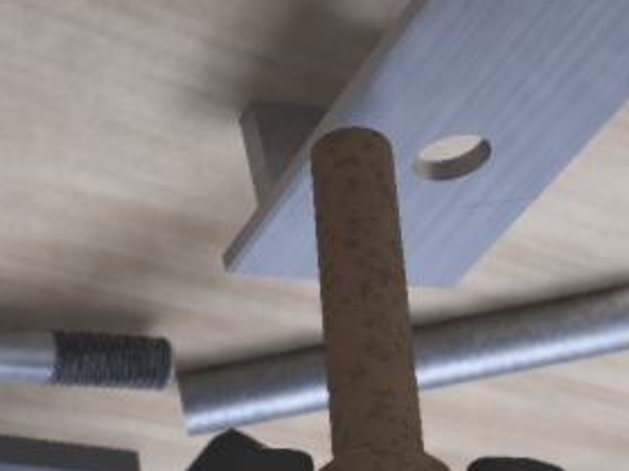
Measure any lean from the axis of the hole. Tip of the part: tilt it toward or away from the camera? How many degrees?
Toward, 7°
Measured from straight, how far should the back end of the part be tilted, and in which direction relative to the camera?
7°, away from the camera
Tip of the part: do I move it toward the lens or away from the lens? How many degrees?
Toward the lens, 7°
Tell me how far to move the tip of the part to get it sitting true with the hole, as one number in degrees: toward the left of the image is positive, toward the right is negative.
7°
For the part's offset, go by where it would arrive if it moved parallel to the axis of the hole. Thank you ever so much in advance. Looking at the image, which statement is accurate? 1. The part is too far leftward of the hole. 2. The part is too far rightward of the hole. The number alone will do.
1
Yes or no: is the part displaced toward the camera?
Yes
